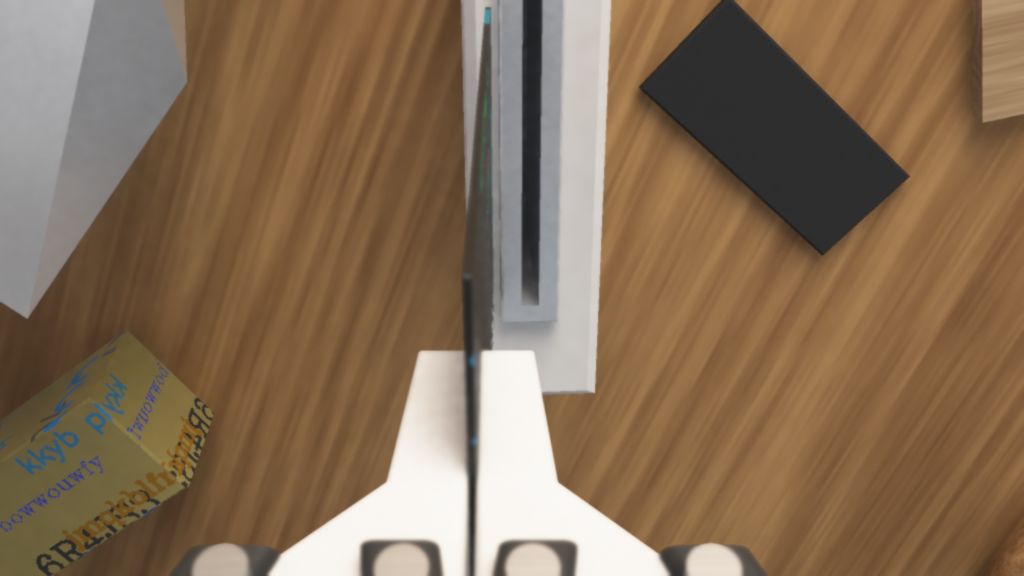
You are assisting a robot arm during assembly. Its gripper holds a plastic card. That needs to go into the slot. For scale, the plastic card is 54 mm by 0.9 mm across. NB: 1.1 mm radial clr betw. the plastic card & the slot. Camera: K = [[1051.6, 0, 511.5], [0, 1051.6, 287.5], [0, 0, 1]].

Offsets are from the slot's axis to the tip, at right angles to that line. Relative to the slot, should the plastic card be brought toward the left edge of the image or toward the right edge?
It should be brought toward the right edge.

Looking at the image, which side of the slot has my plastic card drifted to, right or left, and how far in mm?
Left, 7.2 mm

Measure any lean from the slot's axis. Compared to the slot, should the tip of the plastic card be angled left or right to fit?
Left.

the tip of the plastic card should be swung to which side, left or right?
left

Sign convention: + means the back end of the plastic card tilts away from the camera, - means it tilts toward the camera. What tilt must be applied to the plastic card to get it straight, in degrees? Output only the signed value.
-1.8
